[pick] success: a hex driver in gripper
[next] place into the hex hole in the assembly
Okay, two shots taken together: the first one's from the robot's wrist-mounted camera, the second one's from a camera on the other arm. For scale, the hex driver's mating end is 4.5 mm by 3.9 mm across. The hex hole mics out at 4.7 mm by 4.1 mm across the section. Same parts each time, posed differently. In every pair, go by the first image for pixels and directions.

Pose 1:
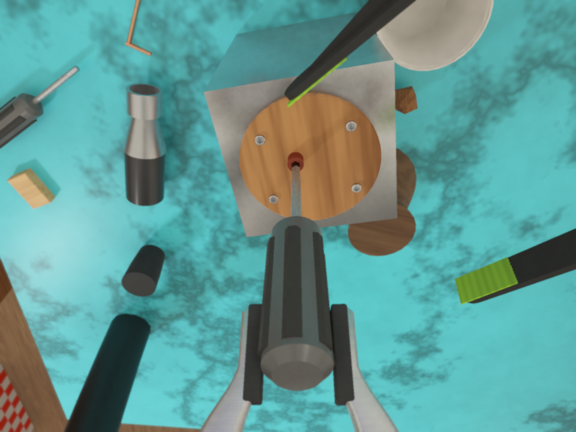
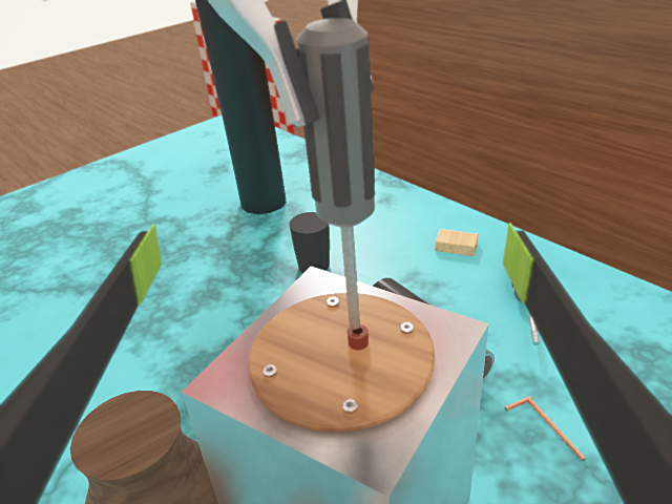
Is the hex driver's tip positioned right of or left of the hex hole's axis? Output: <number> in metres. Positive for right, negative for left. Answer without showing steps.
0.000
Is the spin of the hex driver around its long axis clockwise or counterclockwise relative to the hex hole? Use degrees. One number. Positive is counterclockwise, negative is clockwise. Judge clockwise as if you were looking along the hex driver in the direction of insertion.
-9
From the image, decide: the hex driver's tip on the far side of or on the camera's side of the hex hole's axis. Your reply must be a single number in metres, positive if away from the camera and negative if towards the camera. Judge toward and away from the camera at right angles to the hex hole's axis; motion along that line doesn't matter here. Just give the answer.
0.001
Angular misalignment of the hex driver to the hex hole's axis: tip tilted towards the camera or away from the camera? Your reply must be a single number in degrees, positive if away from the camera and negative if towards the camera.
0
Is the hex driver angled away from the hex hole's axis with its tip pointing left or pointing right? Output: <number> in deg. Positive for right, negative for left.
0
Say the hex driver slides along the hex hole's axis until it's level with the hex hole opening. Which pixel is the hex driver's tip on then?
(295, 167)
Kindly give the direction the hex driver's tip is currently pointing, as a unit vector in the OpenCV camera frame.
[0.01, -0.59, 0.81]

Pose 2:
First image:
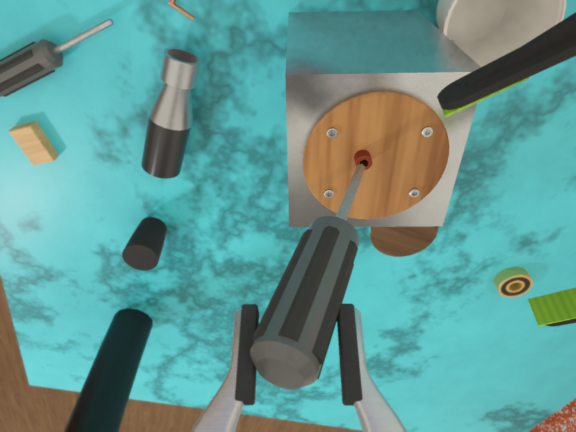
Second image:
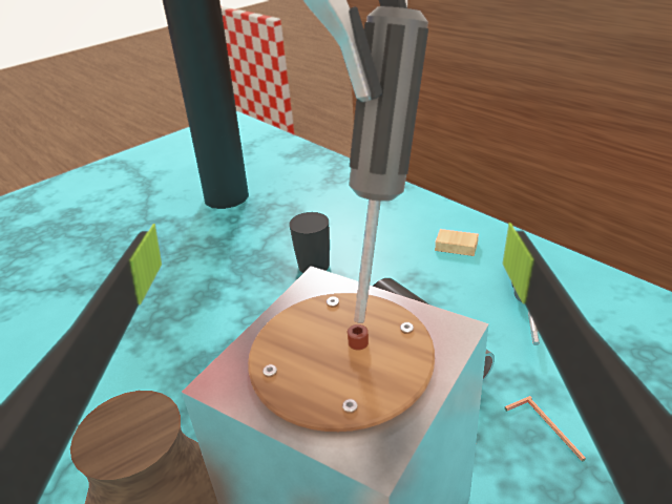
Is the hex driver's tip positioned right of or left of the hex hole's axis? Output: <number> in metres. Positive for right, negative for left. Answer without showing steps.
-0.002
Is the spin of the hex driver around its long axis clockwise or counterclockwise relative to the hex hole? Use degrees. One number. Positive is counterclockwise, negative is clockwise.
-13
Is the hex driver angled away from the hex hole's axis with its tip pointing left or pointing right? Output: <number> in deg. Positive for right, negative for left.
18
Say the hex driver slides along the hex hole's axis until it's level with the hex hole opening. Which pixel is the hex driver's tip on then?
(360, 163)
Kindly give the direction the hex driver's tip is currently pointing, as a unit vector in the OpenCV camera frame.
[0.33, -0.59, 0.74]

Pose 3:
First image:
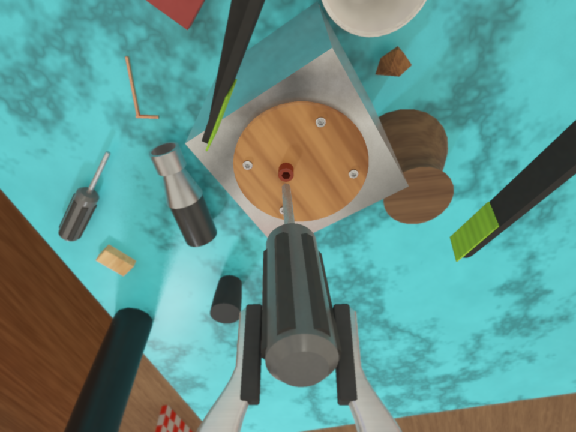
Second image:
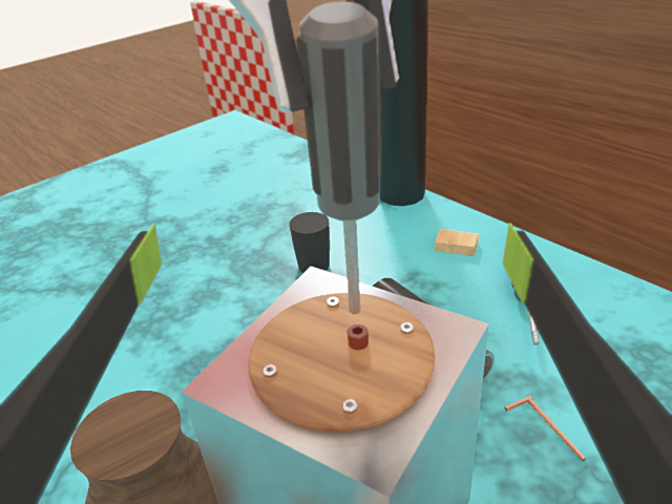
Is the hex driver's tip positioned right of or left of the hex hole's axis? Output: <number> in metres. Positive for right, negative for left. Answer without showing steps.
0.000
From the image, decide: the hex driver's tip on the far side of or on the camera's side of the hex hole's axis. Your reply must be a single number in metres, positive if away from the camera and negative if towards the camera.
0.001
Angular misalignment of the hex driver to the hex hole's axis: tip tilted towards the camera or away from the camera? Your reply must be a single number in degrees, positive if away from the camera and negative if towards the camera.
7
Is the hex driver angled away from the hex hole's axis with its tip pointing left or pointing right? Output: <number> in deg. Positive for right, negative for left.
-3
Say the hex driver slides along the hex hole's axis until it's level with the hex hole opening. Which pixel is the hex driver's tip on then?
(286, 177)
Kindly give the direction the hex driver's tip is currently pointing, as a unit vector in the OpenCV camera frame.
[-0.04, -0.49, 0.87]

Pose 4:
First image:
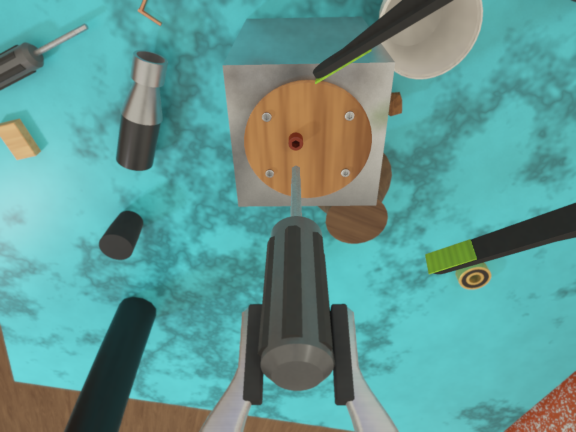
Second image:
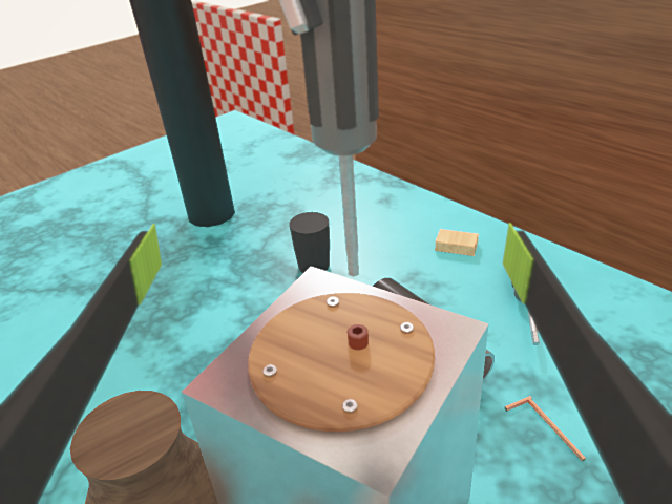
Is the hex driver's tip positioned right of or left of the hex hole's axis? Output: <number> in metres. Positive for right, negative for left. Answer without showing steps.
0.000
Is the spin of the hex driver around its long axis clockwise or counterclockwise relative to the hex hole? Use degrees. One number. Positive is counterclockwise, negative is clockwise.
0
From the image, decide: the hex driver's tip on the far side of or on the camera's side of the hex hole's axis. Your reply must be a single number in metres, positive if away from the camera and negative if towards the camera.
0.000
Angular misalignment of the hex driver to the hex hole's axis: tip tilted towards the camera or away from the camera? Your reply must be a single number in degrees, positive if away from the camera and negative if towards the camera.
0
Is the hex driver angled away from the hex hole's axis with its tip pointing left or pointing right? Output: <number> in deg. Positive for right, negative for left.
0
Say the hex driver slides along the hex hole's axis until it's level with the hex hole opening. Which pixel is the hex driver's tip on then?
(295, 144)
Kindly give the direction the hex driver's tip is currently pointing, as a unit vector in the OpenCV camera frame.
[0.01, -0.59, 0.81]
